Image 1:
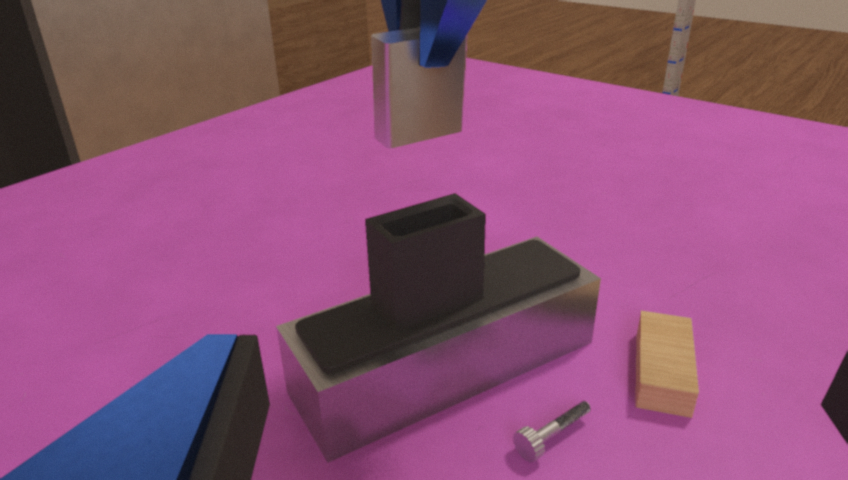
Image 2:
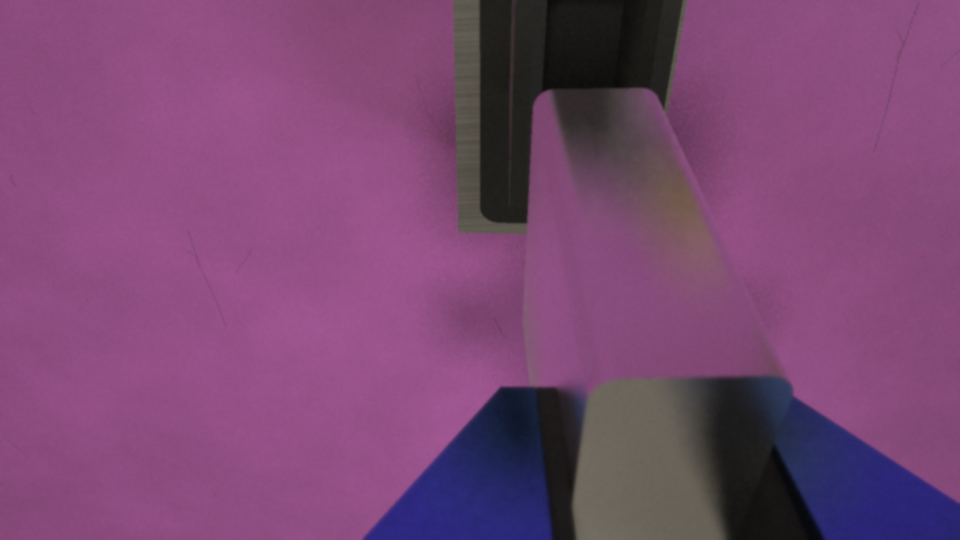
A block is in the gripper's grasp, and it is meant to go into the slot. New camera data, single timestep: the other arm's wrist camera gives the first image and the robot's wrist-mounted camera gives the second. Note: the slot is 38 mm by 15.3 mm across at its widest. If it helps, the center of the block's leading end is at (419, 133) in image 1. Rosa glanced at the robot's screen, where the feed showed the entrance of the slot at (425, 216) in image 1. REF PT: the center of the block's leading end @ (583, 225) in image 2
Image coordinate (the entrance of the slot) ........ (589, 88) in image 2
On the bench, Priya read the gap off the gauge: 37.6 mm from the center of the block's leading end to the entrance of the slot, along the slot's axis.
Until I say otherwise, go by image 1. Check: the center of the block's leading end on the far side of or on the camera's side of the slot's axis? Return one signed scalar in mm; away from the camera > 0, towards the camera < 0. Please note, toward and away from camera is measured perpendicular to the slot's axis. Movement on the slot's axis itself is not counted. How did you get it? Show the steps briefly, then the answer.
Image 1: leading end at (419, 133), slot at (425, 216)
Image 2: leading end at (583, 225), slot at (589, 88)
Let g be the gap along the axis, d the offset away from image 1's camera, and s the offset to the right in image 1
s ≈ -2.1 mm
In image 1 it looks 34.6 mm out along the axis: 0.88 g + 0.48 d = 34.6
In image 2 it looks 16.1 mm out along the axis: 0.45 g - 0.63 d - 0.63 s = 16.1
Solving: g = 37.5 mm, d = 3.3 mm
Answer: +3.3
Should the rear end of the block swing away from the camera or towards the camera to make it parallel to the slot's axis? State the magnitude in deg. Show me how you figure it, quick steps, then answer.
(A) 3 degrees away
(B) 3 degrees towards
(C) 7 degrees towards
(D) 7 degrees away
If it were straight, the block would be seen about 69° from end-on
It's seen about 66° from end-on
Its rear end leans 69 - 66 = 3° towards the camera, so its leading end points away from the camera
Answer: A
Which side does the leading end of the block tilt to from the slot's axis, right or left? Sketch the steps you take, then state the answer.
Leading end at (419, 133)
30 mm back along its center line: (419, 63)
If it were straight, that would be at (417, 62)
The difference has a component of 2.5 px right
At about 2.53 px/mm, that's 2.5 / 2.53 = 1.0 mm
Its rear end leans asin(1.0 / 30) = 2° that way, so its leading end points left
Answer: left
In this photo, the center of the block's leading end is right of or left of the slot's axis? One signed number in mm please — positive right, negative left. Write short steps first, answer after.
Leading end at (419, 133), slot at (425, 216)
Gap along the axis ≈ 37.6 mm
Pushed straight in, it lands at (420, 212)
Its miss has a component of 4.7 px left
Scale that way ≈ 2.24 px/mm
Offset = 4.7 / 2.24 = 2.1 mm
Answer: -2.1
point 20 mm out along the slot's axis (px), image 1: (424, 175)
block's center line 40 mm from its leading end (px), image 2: (649, 509)
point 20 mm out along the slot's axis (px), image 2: (601, 151)
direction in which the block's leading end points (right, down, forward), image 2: [-0.03, -0.64, 0.77]
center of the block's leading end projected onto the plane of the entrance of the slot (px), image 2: (565, 88)
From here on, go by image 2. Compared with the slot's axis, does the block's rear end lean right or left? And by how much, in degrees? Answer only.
right, 3 degrees
